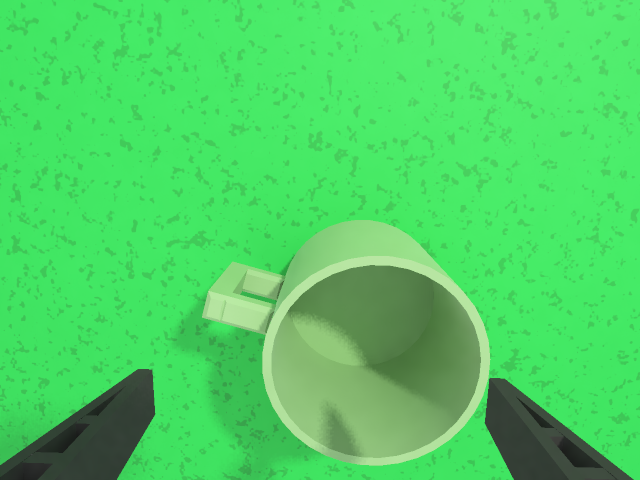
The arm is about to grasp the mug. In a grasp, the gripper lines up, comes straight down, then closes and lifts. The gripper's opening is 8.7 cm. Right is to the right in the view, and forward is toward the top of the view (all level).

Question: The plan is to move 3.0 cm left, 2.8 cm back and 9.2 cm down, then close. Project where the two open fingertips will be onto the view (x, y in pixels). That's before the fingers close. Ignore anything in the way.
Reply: [169, 340] and [351, 344]

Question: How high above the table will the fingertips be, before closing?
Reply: 4.1 cm

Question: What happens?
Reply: It's held firmly, and lifts cleanly.

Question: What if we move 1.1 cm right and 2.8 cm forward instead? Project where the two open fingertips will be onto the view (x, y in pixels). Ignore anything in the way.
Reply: [187, 292] and [538, 300]

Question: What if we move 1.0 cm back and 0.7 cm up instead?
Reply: [146, 440] and [493, 450]

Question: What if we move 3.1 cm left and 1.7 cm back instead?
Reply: [44, 449] and [364, 458]

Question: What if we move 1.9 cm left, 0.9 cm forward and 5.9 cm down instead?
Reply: [162, 289] and [387, 294]

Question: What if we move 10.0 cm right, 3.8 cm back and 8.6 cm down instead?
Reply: [445, 368] and [634, 373]

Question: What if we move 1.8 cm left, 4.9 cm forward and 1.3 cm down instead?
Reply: [92, 200] and [417, 206]
